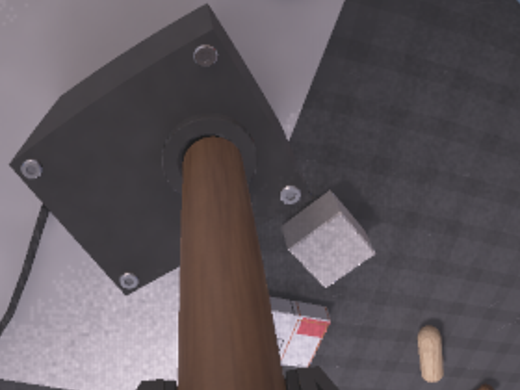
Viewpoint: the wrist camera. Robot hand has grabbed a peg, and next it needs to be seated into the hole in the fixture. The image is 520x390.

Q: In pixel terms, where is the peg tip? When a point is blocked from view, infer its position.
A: (212, 161)
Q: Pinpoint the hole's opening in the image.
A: (209, 162)
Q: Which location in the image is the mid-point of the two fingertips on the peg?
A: (230, 382)
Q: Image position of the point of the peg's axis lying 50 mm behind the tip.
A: (220, 260)
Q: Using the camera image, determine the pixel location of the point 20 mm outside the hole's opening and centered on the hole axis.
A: (211, 191)
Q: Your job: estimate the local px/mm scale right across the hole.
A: 3.5
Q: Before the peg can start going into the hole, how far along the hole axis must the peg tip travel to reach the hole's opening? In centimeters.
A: 0.87 cm
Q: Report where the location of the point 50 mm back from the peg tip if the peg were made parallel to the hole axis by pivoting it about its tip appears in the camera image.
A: (220, 259)
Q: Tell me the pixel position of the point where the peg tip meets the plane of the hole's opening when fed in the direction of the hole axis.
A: (211, 149)
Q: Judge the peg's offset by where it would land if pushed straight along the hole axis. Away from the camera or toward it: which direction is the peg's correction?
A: Away from the camera.
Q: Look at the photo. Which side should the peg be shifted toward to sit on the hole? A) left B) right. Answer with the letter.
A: A
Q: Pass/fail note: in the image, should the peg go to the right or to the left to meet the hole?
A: To the left
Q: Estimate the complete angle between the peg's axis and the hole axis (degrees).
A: 0 degrees
